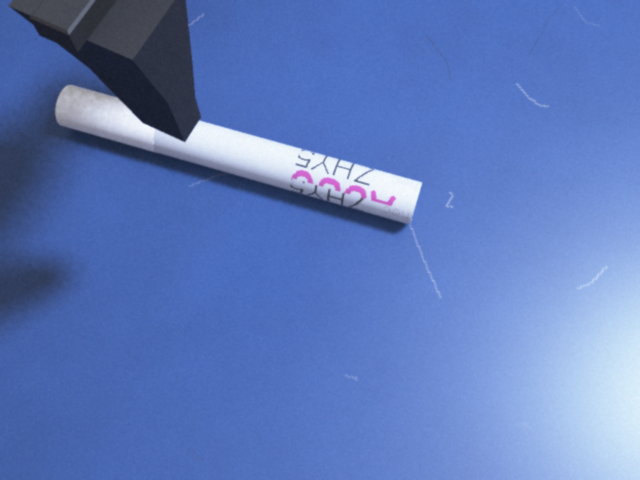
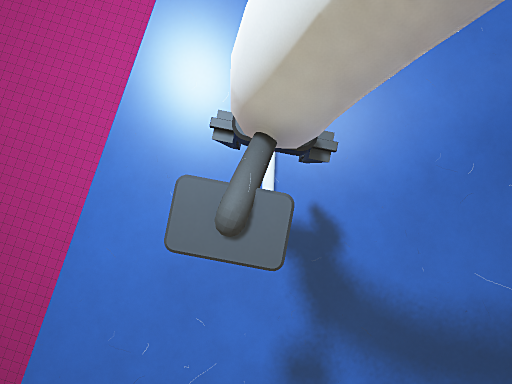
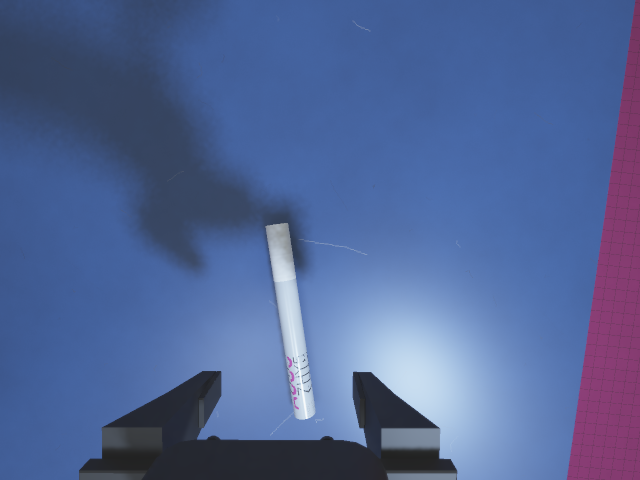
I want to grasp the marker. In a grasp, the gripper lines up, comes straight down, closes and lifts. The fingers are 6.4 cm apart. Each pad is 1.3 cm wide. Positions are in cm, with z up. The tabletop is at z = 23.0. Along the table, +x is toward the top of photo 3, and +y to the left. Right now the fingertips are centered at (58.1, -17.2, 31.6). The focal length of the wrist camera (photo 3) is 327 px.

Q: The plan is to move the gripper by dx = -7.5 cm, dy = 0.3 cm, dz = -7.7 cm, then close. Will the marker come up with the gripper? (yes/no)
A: no

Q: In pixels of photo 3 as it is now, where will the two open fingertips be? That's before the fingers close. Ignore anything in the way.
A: (249, 432) and (336, 432)

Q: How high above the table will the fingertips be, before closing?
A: 0.9 cm

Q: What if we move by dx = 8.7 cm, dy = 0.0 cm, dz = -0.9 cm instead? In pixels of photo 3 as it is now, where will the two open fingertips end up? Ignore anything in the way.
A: (224, 204) and (351, 206)

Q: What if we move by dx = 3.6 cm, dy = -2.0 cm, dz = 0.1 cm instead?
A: (262, 310) and (394, 311)

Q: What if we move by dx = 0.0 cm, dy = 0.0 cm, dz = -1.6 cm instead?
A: (229, 368) and (349, 369)

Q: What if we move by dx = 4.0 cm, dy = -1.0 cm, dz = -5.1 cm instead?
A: (259, 282) and (359, 284)

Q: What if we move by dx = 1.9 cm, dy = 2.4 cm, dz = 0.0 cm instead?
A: (171, 344) and (303, 345)

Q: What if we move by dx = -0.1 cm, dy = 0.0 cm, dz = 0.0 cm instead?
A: (221, 386) and (352, 386)

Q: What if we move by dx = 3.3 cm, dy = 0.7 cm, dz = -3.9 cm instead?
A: (227, 298) and (334, 299)
